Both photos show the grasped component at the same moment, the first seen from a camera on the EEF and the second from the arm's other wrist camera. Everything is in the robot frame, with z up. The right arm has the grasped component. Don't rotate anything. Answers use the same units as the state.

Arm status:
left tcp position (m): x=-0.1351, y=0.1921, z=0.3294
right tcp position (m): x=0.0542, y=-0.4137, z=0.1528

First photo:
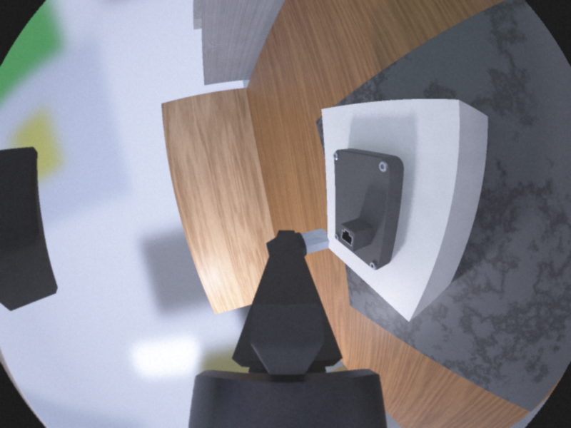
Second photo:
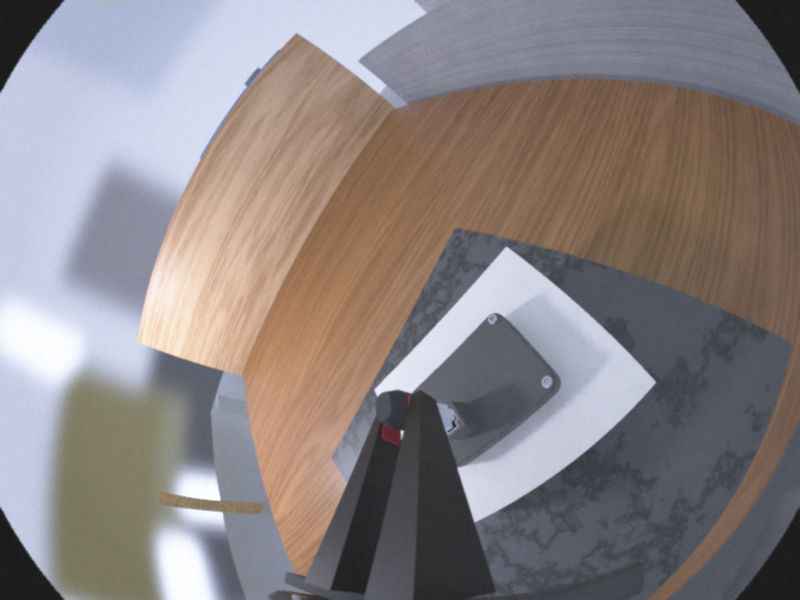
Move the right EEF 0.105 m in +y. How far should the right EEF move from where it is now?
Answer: x=0.0000, y=0.1050, z=0.0000
